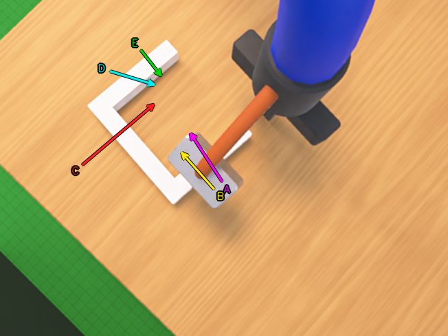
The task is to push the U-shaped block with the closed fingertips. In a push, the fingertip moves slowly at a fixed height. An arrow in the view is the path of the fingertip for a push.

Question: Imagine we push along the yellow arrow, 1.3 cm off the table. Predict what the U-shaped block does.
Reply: It slides along with almost no turn.
